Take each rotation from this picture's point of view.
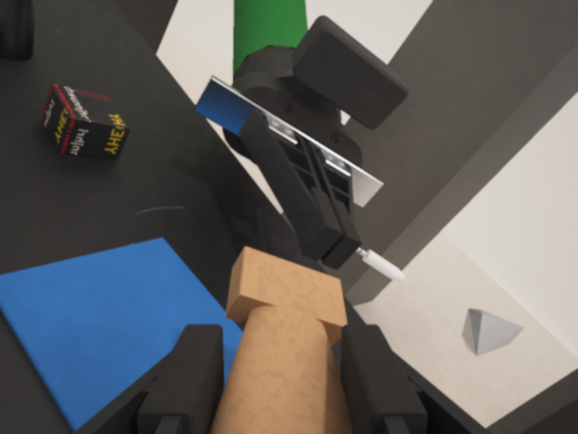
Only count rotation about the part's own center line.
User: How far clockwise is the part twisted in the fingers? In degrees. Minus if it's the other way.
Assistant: 26
